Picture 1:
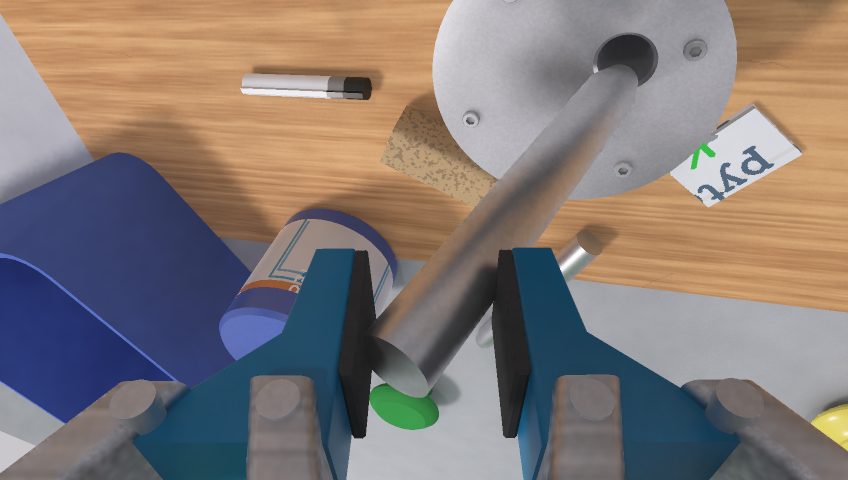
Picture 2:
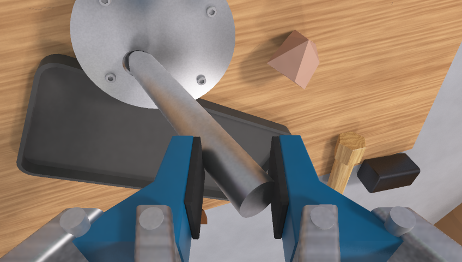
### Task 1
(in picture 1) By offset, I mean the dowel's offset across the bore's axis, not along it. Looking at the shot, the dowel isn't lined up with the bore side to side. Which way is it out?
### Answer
Left

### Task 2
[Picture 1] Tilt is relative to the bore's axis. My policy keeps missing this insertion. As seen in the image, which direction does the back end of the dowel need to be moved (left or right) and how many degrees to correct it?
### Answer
Right, 18 degrees

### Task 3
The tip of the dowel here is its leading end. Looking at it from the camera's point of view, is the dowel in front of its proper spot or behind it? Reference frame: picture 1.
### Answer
behind

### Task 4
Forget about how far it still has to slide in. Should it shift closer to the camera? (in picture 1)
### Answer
Yes
